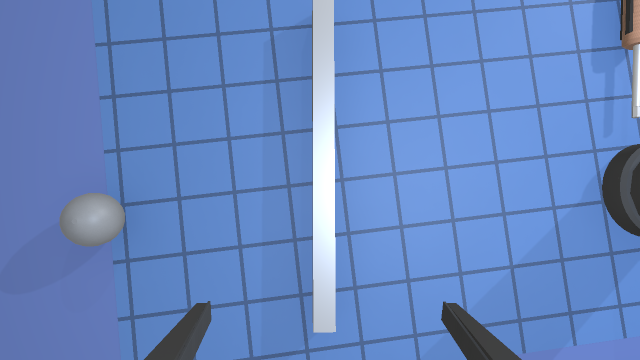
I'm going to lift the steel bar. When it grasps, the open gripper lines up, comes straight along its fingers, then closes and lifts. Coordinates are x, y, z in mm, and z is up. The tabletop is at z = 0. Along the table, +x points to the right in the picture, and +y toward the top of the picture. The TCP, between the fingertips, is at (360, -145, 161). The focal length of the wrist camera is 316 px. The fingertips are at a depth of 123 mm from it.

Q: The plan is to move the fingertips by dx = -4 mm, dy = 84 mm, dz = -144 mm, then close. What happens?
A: It's held firmly, and lifts cleanly.

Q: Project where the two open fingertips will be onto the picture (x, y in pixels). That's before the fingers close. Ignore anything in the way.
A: (258, 150) and (363, 152)
